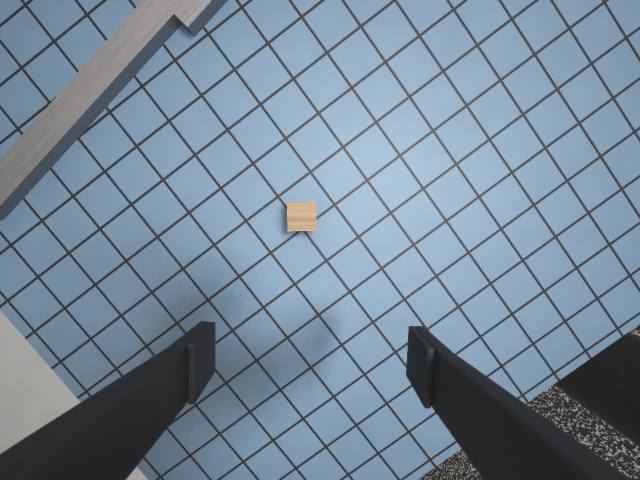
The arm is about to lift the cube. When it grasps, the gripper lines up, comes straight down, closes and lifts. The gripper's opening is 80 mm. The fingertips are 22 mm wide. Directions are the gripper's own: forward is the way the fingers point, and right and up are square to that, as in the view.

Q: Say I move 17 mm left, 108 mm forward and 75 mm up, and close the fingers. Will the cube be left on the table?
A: Yes

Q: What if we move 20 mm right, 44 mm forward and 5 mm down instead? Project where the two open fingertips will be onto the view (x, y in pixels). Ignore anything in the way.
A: (277, 321) and (419, 324)

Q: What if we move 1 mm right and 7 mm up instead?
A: (217, 330) and (409, 334)
